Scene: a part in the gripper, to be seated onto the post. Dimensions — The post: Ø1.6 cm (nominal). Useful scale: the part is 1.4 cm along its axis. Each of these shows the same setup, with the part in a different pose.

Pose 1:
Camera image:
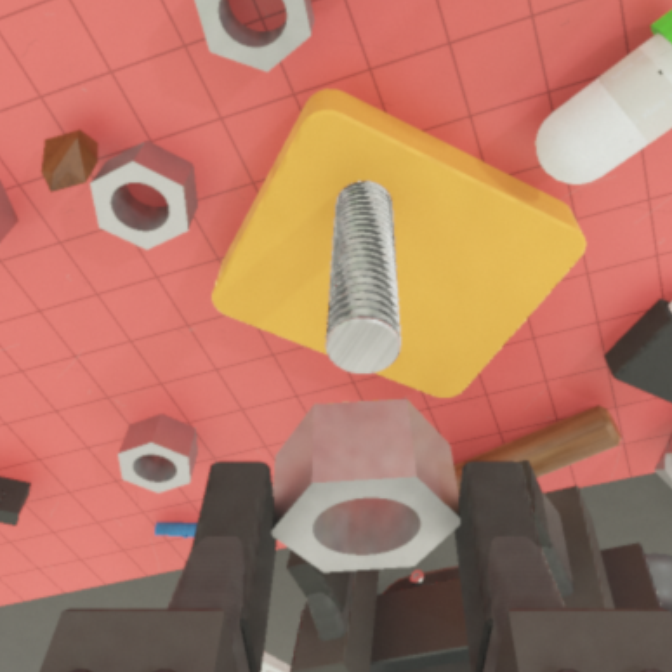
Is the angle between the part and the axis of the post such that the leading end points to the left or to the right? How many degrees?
2.8° left

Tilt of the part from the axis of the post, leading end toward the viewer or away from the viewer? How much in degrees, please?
3.8° toward
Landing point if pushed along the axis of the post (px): (363, 342)

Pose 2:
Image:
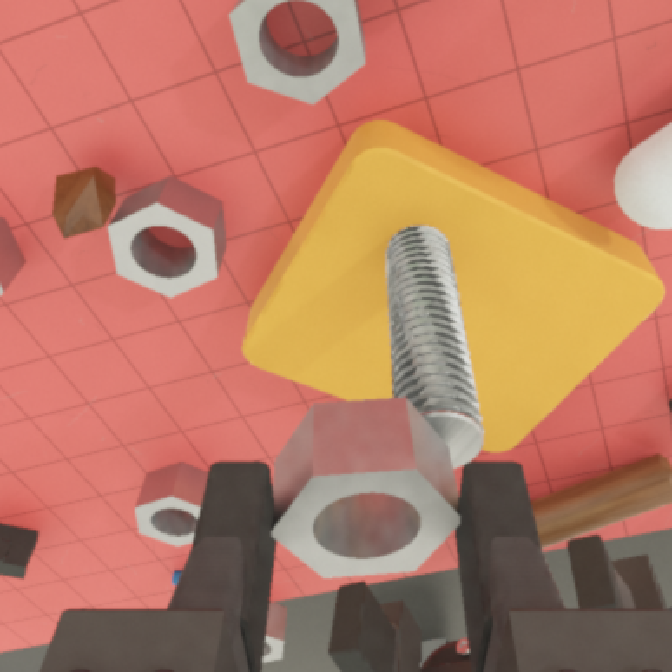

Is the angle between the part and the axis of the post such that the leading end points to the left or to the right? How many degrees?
3.5° left

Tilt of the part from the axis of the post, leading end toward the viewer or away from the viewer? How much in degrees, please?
1.1° away
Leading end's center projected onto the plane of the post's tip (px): (362, 443)

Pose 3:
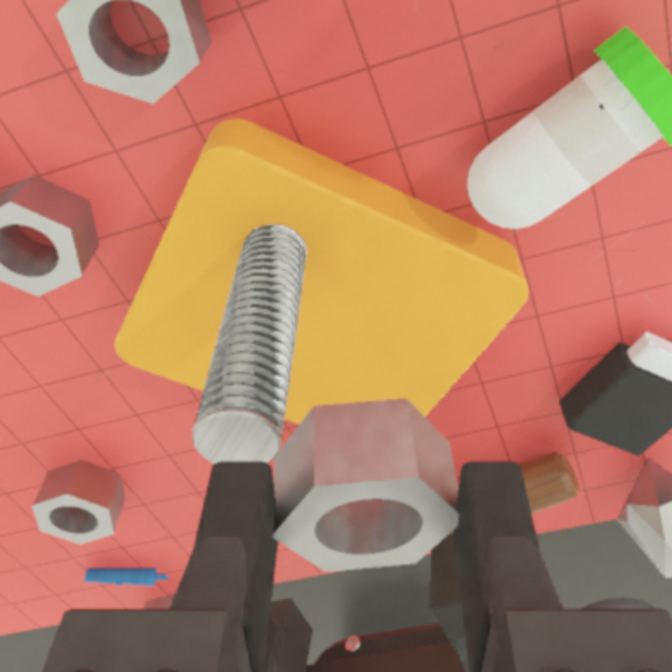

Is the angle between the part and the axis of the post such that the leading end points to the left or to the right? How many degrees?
4.8° left

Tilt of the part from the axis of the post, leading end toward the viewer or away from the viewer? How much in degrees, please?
3.5° toward
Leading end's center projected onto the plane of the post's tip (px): (362, 438)

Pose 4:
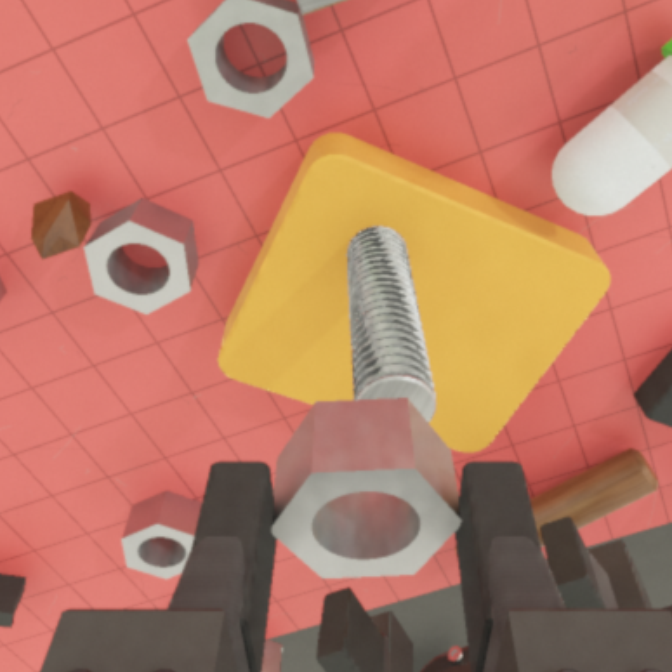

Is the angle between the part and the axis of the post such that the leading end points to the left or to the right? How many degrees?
1.4° right

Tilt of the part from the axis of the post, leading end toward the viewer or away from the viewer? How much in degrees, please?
2.1° toward
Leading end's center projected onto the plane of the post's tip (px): (361, 405)

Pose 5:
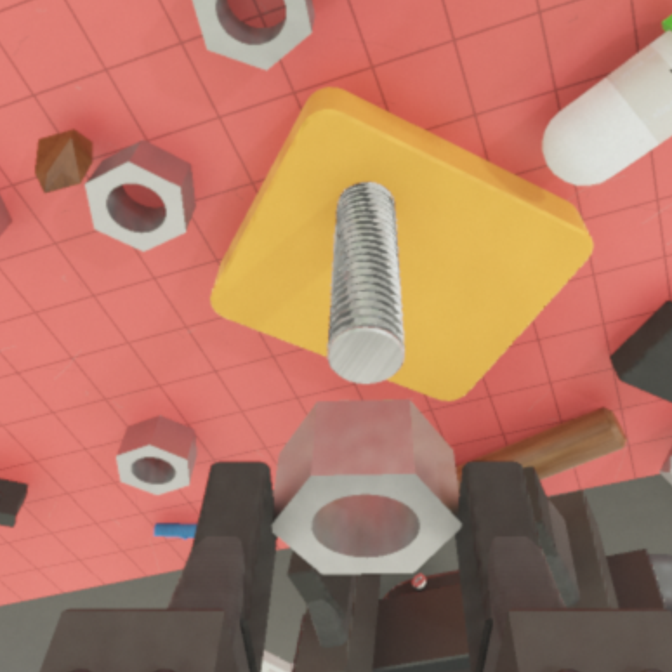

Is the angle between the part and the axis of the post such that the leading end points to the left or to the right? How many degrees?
0.0°

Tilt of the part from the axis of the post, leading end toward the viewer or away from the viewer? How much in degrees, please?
0.0°
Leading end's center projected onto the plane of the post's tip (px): (365, 357)

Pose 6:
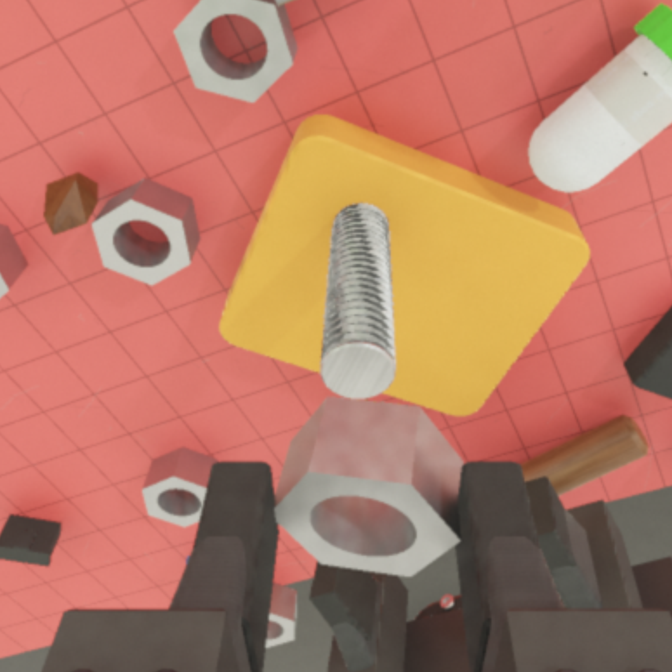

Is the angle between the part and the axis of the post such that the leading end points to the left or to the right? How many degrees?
8.8° right

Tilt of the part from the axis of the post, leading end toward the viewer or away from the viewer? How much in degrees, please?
4.8° toward
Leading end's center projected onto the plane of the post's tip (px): (374, 355)

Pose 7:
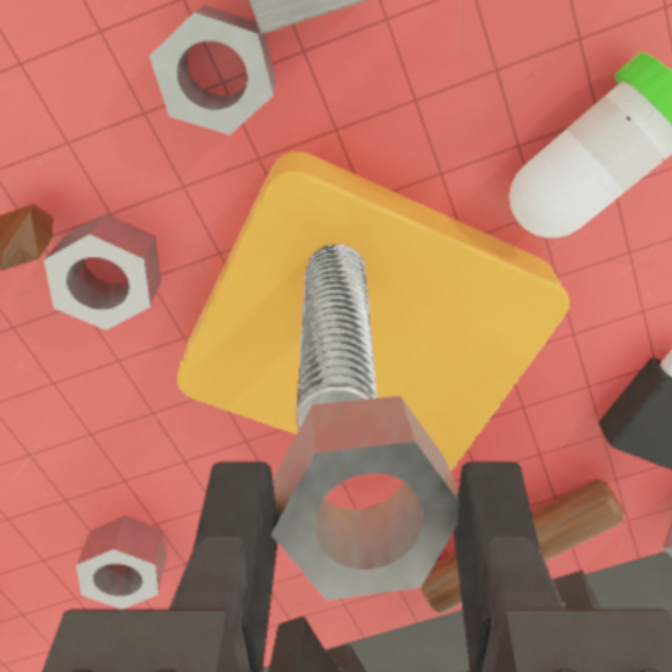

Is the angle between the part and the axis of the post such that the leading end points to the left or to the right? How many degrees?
4.1° left

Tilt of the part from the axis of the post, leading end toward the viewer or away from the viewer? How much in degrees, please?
11.3° away
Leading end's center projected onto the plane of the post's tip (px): (357, 421)
